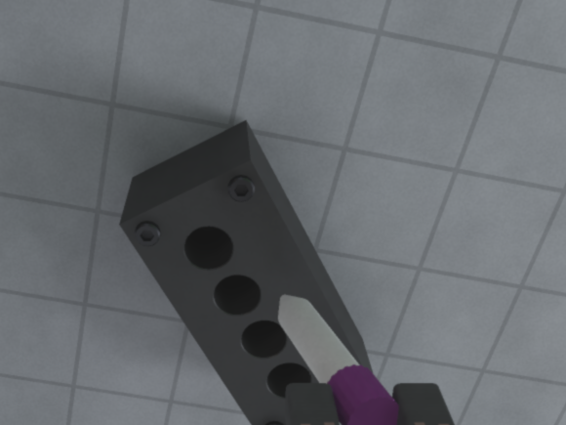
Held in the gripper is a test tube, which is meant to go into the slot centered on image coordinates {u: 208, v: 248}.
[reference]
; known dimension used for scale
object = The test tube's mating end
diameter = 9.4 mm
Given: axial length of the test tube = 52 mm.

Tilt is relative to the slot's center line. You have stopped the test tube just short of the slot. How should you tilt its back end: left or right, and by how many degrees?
Left, 15°

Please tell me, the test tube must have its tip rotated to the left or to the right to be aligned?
To the right.

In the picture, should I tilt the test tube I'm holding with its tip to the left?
No

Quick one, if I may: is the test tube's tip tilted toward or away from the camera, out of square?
Away

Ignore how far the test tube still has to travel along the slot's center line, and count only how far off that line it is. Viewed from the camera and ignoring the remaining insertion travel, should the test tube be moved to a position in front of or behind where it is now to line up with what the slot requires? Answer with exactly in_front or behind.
in_front

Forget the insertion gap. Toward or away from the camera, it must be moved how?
Toward the camera

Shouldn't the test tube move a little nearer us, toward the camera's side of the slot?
Yes

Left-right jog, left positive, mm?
19.2 mm
